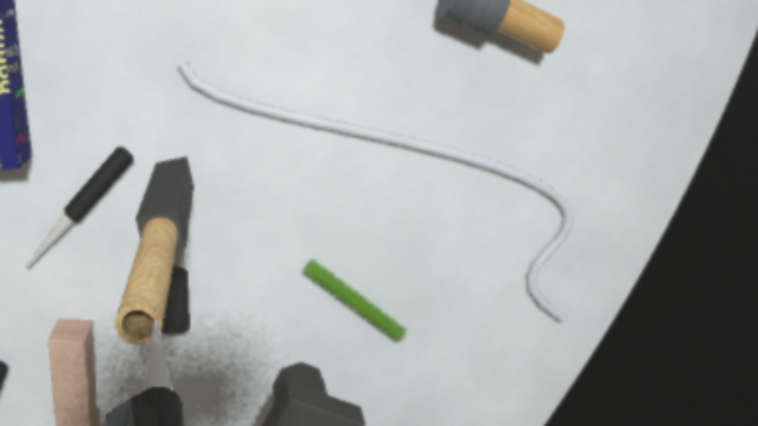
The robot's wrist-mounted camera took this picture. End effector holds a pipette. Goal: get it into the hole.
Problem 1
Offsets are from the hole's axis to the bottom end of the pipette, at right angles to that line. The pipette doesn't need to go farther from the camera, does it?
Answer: Yes, it does.

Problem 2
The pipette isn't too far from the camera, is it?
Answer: No, it isn't.

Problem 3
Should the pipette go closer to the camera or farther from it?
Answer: Farther

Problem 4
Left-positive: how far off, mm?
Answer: -5 mm

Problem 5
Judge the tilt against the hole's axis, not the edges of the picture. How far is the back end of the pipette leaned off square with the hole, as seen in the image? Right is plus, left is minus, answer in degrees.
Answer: 6°

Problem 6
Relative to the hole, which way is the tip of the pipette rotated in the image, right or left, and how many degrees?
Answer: Left, 6 degrees

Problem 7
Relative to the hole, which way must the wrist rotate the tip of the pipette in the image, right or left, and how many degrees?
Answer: Right, 6 degrees
